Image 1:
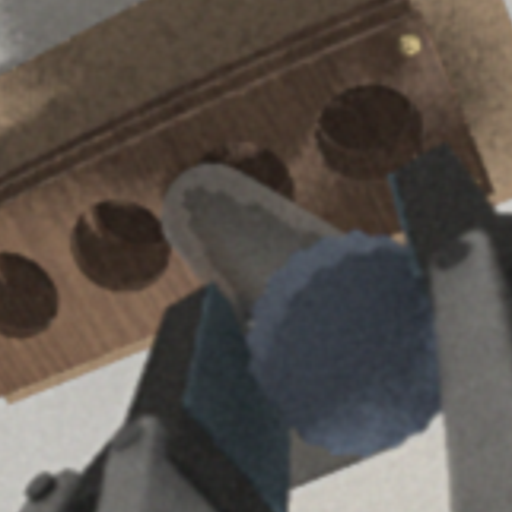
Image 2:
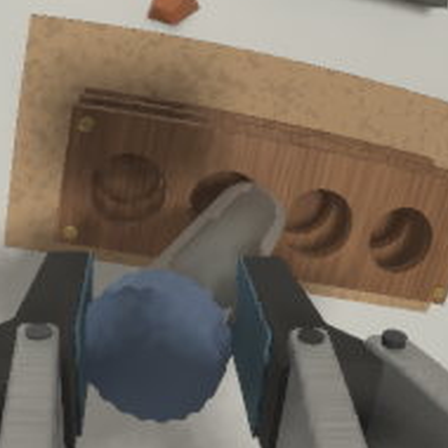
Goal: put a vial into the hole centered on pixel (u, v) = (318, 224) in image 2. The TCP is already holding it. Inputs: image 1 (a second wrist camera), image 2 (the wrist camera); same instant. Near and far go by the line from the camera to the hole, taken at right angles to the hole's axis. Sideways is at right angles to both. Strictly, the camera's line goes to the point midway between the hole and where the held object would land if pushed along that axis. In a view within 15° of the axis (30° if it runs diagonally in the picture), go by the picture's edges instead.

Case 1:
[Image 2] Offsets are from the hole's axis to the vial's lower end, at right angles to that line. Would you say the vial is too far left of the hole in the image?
Yes
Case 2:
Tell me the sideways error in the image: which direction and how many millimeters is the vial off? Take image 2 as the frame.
Left, 26 mm
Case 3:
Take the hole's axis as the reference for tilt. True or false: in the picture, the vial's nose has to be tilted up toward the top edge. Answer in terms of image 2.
True
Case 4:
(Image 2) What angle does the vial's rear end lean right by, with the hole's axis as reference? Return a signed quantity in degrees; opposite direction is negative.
-21
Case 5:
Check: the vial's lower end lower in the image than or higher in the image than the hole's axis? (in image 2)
Higher
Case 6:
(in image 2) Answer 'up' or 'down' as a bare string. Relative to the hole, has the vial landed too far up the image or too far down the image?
up
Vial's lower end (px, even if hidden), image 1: [210, 213]
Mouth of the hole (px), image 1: [120, 247]
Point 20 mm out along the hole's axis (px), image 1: [104, 283]
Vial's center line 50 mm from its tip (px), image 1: [268, 264]
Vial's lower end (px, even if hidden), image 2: [250, 216]
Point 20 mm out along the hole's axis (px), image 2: [334, 245]
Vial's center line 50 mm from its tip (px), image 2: [212, 267]
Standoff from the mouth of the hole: 5 mm
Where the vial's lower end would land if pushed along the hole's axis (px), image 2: [247, 211]
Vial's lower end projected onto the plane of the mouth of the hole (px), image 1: [212, 205]
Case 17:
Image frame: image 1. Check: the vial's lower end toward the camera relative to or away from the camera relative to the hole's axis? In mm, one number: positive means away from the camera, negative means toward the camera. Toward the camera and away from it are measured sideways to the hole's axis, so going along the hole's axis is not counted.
-19
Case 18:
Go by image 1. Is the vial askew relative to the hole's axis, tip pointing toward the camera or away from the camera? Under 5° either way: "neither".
Away
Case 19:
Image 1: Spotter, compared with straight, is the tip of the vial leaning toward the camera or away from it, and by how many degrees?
Away from the camera, 17°
